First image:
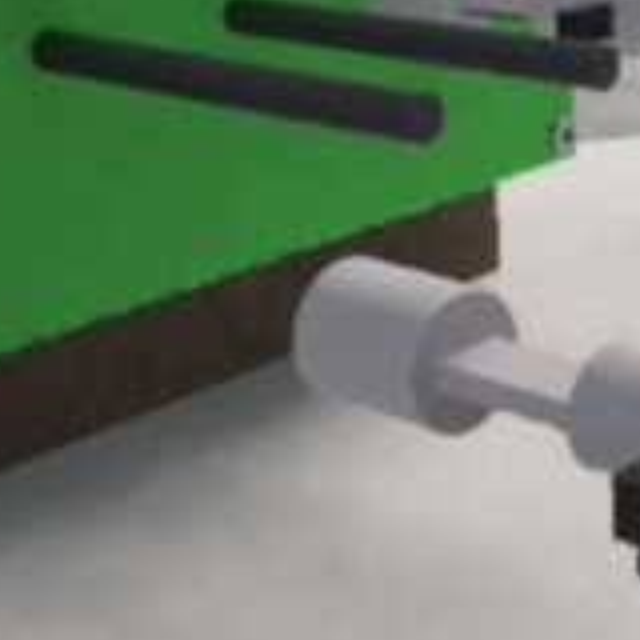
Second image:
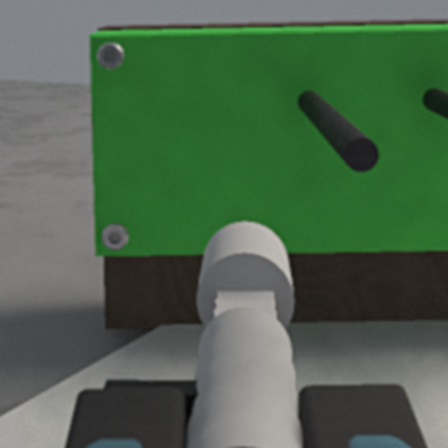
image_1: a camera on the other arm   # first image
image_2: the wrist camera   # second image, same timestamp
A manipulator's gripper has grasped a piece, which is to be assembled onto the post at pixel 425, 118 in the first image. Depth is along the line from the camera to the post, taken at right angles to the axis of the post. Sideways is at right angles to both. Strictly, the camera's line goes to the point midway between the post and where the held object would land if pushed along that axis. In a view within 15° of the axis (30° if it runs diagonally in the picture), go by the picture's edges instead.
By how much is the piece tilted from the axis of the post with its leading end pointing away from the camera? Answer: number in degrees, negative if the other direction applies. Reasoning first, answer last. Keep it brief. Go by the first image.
Leading end at (346, 325)
30 mm back along its center line: (580, 397)
If it were straight, that would be at (591, 398)
The difference has a component of 11.0 px closer to the camera
At about 6.8 px/mm, that's 11.0 / 6.8 = 1.6 mm
Its tail end leans asin(1.6 / 30) = 3° that way, so its leading end points farther from the camera
=> 3
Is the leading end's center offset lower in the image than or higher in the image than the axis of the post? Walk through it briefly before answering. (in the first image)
Leading end at (346, 325), post at (425, 118)
Gap along the axis ≈ 7.9 mm
Pushed straight on, it lands at (290, 309)
Its miss has a component of 216.0 px down in the image
Scale that way ≈ 9.79 px/mm
Offset = 216.0 / 9.79 = 22.1 mm
=> lower
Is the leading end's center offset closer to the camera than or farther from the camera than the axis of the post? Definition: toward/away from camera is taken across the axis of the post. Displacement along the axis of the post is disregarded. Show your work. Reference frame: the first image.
The first image: leading end at (346, 325), post at (425, 118)
The second image: leading end at (245, 263), post at (361, 154)
Let g be the gap along the axis, d the offset away from the first image's camera, and s the offset downward in the first image
s ≈ 22.1 mm
In the first image it looks -3.7 mm out along the axis: 0.73 g + 0.68 d - 0.06 s = -3.7
In the second image it looks -0.4 mm out along the axis: 0.27 g + 0.89 d + 0.38 s = -0.4
Solving: g = 8.3 mm, d = -12.4 mm
=> closer
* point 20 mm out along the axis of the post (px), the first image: (572, 145)
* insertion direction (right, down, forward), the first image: [-0.80, -0.12, 0.58]
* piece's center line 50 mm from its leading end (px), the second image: (244, 428)
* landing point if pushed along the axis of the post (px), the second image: (243, 247)
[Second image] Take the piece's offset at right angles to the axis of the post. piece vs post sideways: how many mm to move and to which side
24.6 mm, right
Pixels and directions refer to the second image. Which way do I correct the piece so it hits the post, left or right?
right
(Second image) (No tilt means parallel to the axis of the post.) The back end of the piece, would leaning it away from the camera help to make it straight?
Yes
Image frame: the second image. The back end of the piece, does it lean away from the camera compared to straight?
No
